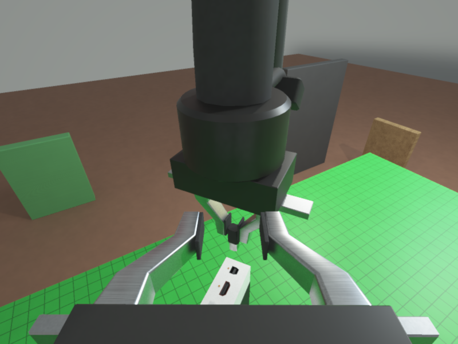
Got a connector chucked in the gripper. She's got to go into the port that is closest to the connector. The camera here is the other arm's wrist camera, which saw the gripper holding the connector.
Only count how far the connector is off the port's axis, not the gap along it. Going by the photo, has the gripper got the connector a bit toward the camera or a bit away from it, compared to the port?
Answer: A bit away from the camera, 2.6 mm.
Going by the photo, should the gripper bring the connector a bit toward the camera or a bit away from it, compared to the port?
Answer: A bit toward the camera, 2.6 mm.
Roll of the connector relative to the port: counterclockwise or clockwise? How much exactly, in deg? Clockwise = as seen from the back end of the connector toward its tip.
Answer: Can't tell exactly from this view: probably between 12° clockwise and 22° counterclockwise. I'd look again from closer, or from another side.
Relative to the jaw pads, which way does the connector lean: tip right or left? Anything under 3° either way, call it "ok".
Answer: ok
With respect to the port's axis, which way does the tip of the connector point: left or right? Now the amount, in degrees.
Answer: right, 1°
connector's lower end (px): (234, 247)
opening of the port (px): (234, 270)
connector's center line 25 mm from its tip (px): (234, 230)
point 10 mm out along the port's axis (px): (234, 264)
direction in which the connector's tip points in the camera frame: [0.04, 0.80, 0.59]
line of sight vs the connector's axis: 37°
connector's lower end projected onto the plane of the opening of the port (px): (234, 268)
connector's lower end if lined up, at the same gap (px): (234, 249)
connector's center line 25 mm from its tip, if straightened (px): (234, 229)
